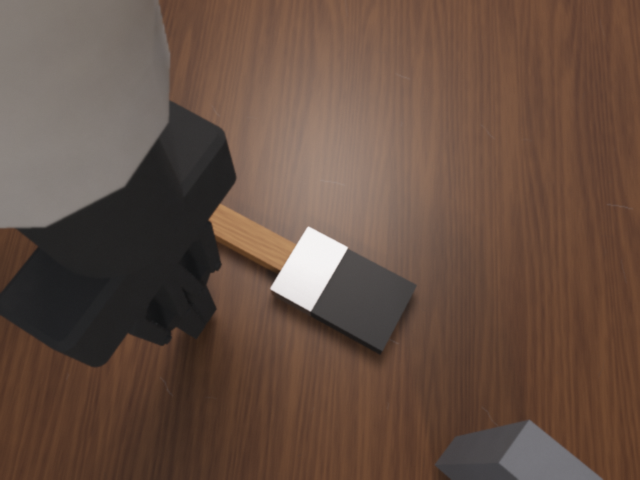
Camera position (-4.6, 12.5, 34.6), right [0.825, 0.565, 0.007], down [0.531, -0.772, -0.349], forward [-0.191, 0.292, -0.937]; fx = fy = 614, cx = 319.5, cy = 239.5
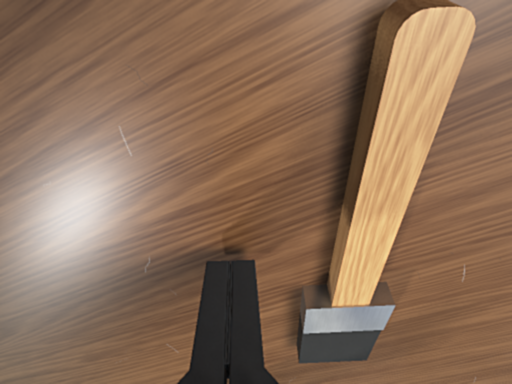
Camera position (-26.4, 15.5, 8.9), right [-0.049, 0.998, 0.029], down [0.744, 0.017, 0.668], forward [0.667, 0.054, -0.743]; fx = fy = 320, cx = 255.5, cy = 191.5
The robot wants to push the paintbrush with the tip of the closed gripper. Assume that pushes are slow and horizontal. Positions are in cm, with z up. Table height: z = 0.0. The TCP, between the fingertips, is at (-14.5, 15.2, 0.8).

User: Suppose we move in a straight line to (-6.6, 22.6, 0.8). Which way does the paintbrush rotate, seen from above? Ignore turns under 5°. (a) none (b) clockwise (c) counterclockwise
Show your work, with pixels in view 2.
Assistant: The push goes from (231, 270) to (352, 346).
In view 2, it goes mostly right.
The center of mass is at (350, 285). Projected to the push's height, it's at (351, 289).
The push's line passes below the center of mass.
Pushing right, below the center of mass, turns it counterclockwise.
Answer: c
